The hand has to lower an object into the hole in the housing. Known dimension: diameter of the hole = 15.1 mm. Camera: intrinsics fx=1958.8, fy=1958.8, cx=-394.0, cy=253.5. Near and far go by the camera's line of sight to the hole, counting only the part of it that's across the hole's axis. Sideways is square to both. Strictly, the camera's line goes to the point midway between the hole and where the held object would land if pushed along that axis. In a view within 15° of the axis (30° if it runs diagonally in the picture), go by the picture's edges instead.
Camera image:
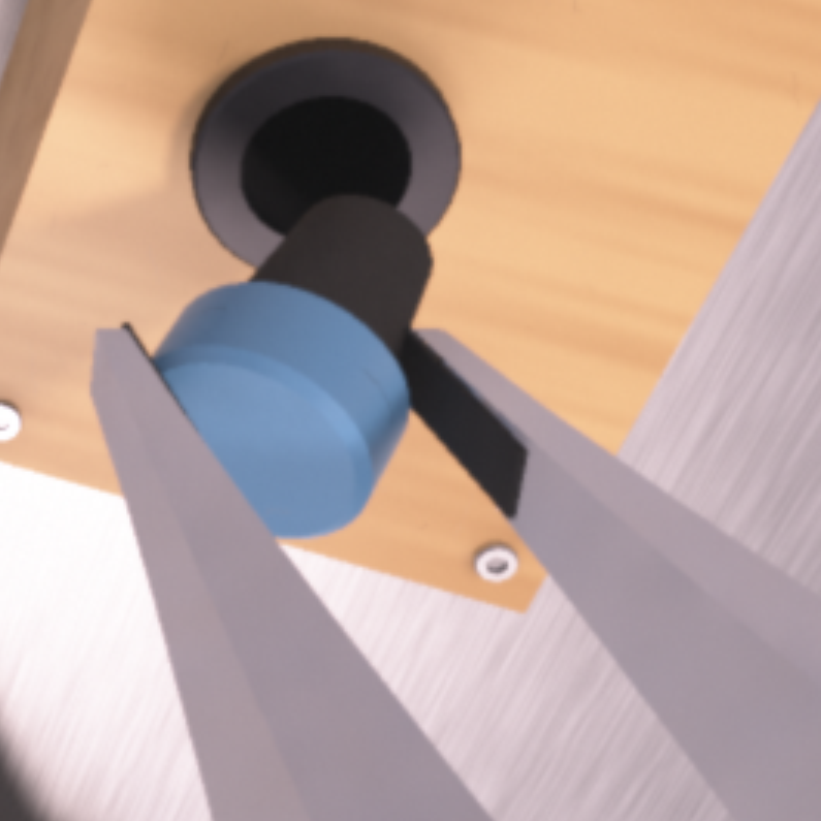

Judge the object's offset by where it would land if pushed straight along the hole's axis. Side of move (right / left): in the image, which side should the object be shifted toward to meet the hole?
Left
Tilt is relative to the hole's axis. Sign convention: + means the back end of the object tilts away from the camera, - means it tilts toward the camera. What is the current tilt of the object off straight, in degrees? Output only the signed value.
+4
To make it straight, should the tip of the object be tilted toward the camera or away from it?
The tip should be tilted 4° away from the camera.
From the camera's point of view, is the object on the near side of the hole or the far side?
The far side.
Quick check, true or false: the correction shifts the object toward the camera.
True
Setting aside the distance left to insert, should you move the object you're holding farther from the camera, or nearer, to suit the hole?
Nearer
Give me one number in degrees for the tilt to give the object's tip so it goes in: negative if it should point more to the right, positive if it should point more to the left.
+28°
